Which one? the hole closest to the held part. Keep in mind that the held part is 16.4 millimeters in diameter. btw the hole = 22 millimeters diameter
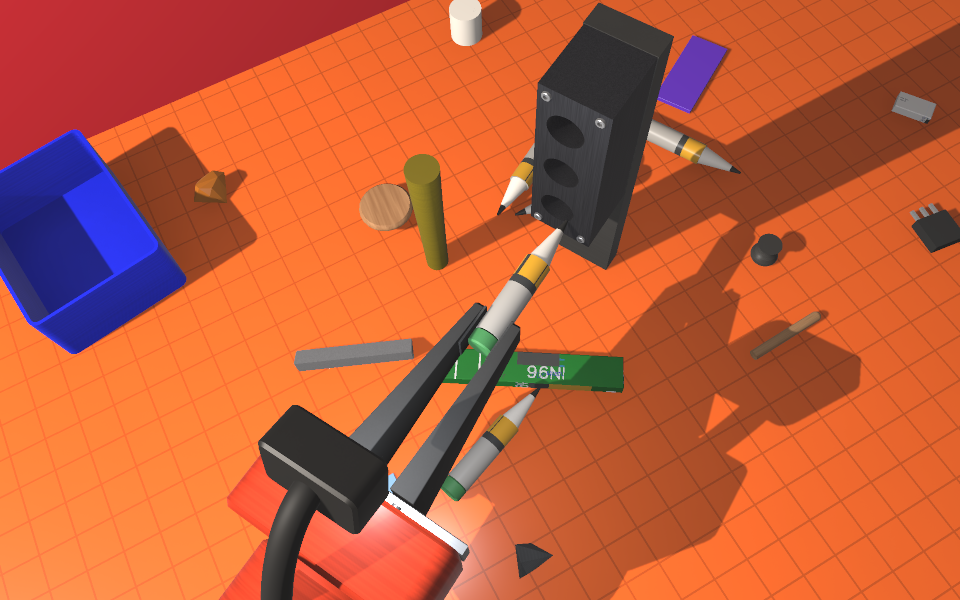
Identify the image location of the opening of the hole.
x=557, y=208
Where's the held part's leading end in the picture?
x=566, y=221
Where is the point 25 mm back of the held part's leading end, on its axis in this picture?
x=544, y=253
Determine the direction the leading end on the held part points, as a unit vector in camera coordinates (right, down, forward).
[0.55, -0.78, 0.30]
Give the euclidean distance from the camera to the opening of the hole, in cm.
46.6 cm
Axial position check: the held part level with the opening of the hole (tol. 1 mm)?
yes
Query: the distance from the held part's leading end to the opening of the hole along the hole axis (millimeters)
0.2 mm
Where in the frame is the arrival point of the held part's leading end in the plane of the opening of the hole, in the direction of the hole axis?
x=566, y=220
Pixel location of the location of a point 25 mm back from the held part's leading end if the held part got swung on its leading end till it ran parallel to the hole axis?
x=544, y=252
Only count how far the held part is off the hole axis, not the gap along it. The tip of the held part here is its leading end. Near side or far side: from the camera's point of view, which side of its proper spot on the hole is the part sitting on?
Far side
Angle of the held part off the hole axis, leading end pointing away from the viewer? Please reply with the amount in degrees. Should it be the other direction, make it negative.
-2
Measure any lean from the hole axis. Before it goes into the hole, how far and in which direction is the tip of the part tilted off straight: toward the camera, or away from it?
2° toward the camera
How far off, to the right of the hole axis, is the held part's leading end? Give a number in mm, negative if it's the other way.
9.0
